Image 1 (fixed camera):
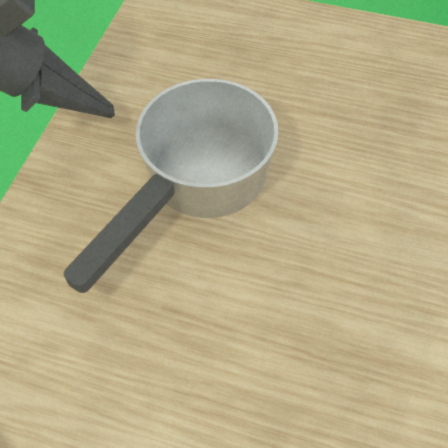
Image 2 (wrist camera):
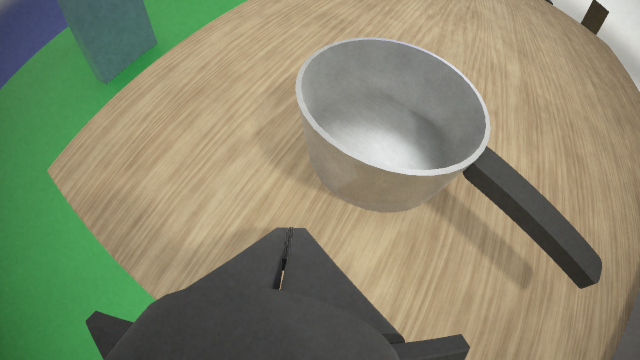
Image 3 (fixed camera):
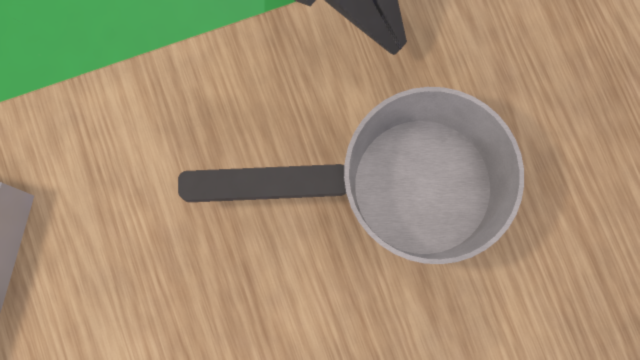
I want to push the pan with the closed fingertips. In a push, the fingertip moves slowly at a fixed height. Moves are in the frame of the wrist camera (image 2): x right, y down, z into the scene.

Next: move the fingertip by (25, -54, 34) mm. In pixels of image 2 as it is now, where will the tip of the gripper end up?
(335, 138)

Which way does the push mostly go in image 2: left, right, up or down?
up

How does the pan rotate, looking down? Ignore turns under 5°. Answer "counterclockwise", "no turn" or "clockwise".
clockwise

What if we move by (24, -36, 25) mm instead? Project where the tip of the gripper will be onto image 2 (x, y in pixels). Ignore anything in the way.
(335, 165)

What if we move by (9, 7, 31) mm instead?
(310, 234)
